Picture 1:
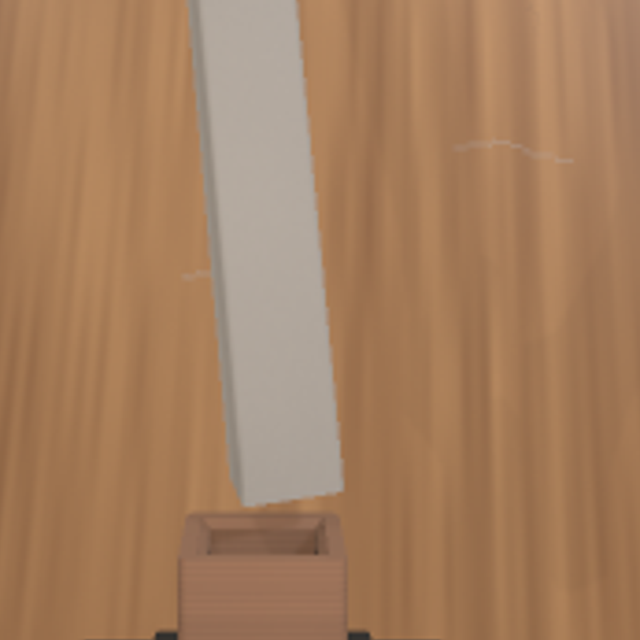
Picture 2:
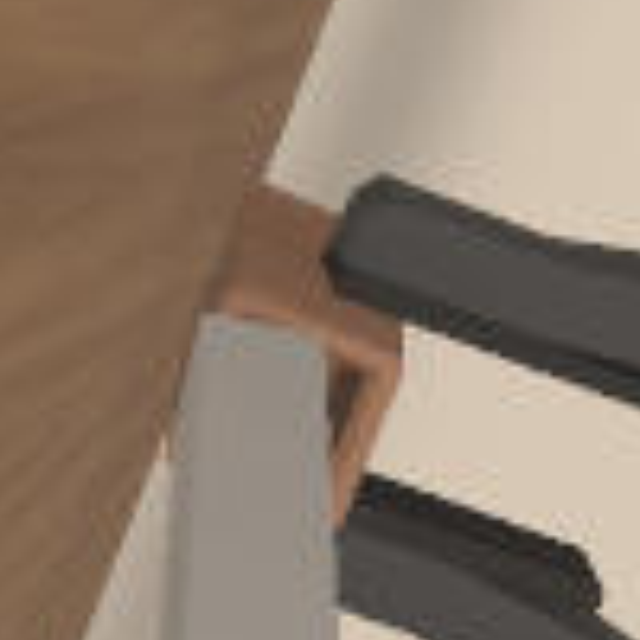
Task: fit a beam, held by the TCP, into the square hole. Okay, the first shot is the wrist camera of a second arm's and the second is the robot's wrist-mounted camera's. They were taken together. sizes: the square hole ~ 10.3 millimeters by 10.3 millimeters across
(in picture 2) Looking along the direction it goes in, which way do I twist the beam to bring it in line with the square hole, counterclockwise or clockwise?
Twist it 9° clockwise.
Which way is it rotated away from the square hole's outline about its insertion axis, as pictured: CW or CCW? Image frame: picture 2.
CCW
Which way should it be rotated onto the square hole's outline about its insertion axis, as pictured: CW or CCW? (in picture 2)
CW
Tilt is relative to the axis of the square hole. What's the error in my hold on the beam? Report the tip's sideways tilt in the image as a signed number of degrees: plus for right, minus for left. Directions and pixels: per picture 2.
-3°
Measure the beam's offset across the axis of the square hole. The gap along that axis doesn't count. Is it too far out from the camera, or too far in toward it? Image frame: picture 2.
Too far in toward the camera, 3.2 mm.
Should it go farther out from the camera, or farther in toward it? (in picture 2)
Farther out from the camera, 3.2 mm.
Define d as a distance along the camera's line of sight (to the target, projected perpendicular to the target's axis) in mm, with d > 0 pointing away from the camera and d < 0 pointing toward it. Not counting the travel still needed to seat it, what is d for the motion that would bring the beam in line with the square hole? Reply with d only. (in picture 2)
3.2
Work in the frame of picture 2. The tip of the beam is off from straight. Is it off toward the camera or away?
toward
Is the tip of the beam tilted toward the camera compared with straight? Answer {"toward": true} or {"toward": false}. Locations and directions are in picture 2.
{"toward": true}
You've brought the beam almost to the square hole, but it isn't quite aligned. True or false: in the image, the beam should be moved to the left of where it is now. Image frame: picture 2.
False
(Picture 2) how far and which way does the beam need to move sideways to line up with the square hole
2.9 mm right
